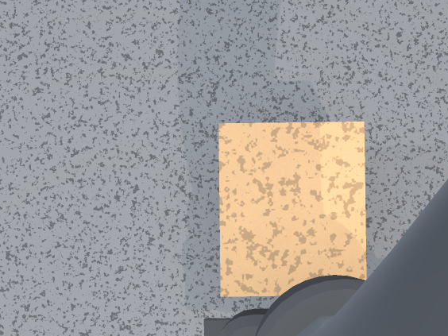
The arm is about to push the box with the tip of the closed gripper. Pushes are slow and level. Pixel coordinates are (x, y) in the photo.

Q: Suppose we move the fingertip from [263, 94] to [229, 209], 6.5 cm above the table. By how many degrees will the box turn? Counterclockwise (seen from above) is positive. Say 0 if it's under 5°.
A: 37
